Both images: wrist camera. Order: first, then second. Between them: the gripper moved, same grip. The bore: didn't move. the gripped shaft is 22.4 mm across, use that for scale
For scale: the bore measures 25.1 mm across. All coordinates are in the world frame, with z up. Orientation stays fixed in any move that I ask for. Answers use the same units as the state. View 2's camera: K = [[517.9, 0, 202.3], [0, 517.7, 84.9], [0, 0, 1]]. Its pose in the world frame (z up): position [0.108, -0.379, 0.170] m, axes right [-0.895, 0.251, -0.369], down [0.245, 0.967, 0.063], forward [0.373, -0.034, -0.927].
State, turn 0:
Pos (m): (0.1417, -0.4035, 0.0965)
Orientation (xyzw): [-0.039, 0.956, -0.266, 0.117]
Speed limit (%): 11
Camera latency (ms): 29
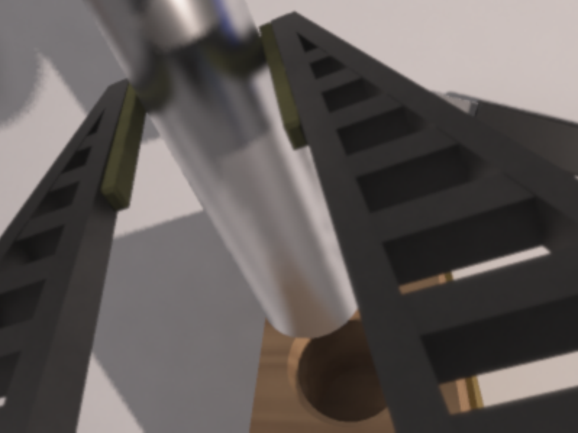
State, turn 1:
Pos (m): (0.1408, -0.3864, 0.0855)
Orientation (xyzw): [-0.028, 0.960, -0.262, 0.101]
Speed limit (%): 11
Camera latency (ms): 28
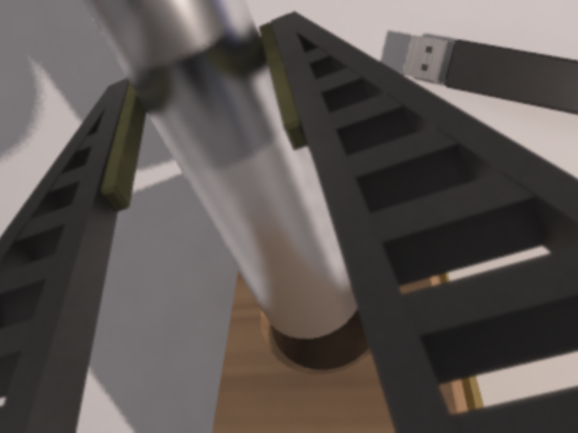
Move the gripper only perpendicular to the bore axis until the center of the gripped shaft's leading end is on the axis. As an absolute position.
(0.1408, -0.3868, 0.0848)
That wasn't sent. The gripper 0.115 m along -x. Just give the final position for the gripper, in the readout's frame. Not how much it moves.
(0.0258, -0.3864, 0.0855)
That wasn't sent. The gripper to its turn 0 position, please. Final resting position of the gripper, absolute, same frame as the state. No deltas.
(0.1417, -0.4035, 0.0965)
